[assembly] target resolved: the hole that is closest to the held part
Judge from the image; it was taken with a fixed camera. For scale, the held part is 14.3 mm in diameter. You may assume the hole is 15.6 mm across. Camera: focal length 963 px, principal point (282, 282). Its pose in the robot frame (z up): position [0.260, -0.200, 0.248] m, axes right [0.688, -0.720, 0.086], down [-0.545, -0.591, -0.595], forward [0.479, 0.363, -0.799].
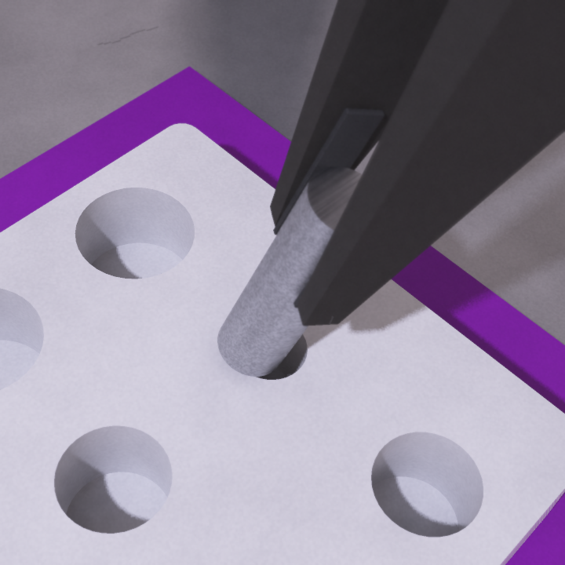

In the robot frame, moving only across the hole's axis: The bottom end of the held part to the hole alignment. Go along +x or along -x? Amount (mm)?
+x, 4 mm

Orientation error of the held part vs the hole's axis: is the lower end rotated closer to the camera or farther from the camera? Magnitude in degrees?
Farther, 2°

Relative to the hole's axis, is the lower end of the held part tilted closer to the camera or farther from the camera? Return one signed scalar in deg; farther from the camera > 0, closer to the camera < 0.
2

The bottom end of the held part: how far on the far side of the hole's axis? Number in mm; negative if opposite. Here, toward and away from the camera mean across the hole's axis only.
-1

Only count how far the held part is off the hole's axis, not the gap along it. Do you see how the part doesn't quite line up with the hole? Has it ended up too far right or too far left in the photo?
It's ended up too far left.

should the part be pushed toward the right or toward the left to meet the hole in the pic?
toward the right

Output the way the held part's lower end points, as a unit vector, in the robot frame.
[-0.14, 0.22, -0.96]

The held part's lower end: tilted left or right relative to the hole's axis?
Left

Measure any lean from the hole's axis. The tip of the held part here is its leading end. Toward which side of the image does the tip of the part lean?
Left

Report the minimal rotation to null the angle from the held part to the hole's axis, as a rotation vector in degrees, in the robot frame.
[-13, -8, 0]
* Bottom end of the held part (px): (250, 345)
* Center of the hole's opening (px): (270, 347)
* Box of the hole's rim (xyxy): [233, 316, 307, 379]
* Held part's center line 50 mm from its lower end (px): (345, 204)
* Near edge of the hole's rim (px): (266, 379)
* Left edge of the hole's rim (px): (233, 342)
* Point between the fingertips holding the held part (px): (300, 268)
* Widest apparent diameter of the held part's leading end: 69 px
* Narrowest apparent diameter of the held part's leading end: 57 px
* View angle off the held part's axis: 34°
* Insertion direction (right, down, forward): [-0.09, 0.59, 0.80]
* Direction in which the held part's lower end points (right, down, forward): [-0.34, 0.52, 0.79]
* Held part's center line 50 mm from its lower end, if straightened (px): (268, 179)
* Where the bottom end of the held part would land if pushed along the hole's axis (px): (250, 350)
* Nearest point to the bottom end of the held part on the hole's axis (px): (271, 342)
